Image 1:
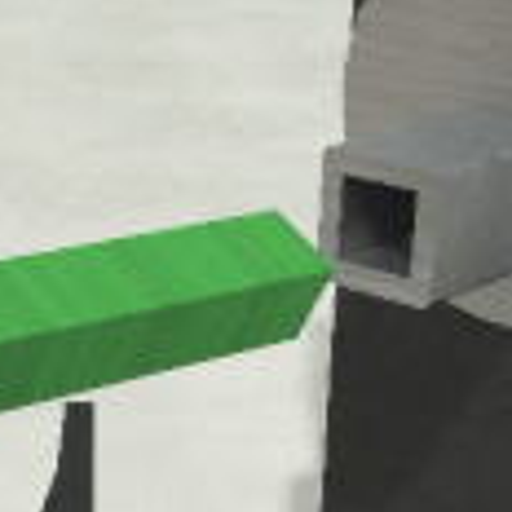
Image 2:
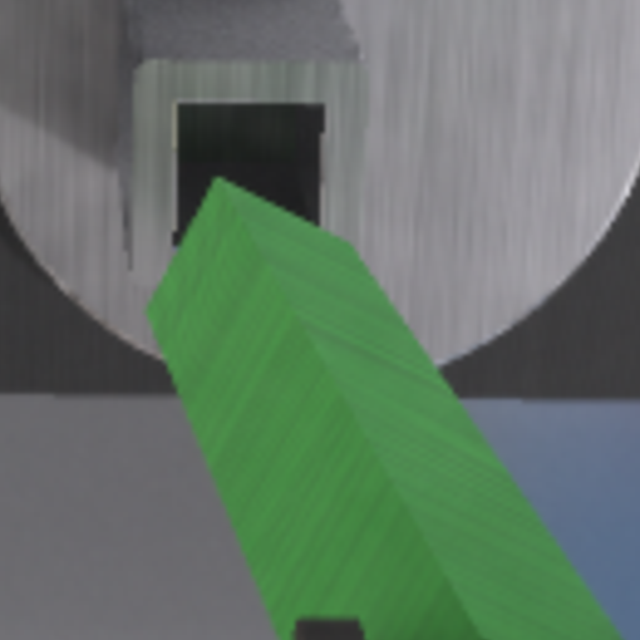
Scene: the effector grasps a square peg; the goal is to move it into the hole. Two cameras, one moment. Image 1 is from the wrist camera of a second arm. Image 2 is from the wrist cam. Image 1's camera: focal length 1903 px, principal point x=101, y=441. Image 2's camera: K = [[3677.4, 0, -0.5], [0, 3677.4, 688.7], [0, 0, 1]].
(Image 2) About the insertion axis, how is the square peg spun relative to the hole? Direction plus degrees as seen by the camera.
CW 27°
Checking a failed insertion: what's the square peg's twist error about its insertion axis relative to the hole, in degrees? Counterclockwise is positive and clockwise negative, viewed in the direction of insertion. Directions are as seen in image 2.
-27°
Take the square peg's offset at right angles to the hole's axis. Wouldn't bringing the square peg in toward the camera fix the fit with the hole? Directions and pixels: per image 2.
Yes
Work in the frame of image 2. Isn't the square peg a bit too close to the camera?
No
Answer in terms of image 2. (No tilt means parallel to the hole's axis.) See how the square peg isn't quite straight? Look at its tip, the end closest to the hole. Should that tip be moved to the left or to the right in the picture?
Right
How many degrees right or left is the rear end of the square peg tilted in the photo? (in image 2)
4° right.
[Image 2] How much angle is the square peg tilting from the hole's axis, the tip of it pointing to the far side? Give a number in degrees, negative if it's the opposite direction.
3
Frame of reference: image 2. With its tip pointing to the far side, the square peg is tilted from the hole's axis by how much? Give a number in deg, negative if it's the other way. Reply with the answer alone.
3
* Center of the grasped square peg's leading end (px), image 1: x=286, y=274
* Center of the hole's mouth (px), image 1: x=375, y=226
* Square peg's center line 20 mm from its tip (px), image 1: x=141, y=305
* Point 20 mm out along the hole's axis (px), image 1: x=254, y=266
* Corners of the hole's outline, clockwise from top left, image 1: x=342, y=174, x=416, y=191, x=409, y=279, x=337, y=259
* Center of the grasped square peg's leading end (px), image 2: x=247, y=277
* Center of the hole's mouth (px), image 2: x=248, y=176
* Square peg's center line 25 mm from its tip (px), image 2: x=303, y=379
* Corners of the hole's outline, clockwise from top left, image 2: x=177, y=103, x=325, y=105, x=318, y=248, x=173, y=246
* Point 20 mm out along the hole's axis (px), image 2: x=270, y=264
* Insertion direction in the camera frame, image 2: [0.00, -0.39, 0.92]
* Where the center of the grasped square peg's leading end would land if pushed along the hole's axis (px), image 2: x=231, y=202
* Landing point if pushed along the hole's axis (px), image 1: x=388, y=239
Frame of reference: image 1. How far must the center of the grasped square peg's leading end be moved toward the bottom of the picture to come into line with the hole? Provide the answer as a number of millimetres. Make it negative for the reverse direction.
-1.7
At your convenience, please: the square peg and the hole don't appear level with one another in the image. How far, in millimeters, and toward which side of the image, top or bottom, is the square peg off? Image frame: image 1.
Toward the bottom, 1.7 mm
